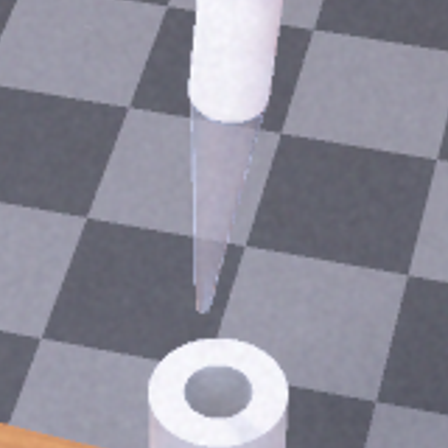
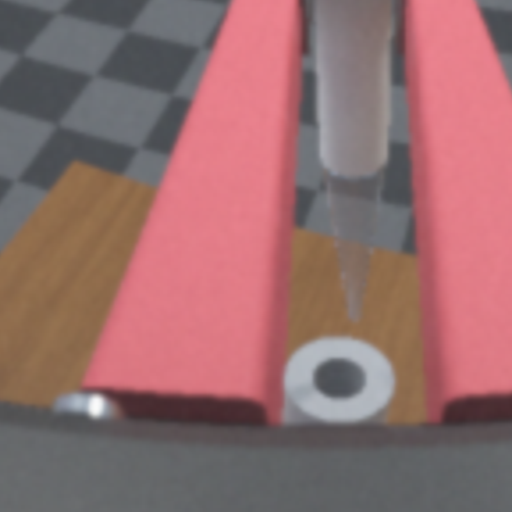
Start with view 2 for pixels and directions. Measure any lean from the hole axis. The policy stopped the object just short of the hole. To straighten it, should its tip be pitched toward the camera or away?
Its tip should be pitched toward the camera.
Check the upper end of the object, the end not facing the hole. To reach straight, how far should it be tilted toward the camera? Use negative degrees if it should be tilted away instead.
-4.6°
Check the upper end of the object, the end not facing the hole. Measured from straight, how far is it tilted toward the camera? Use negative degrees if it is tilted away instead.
4.6°
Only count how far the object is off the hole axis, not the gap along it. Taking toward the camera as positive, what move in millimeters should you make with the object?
2 mm
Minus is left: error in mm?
1 mm
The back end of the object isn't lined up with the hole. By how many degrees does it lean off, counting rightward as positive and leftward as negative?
-3.7°
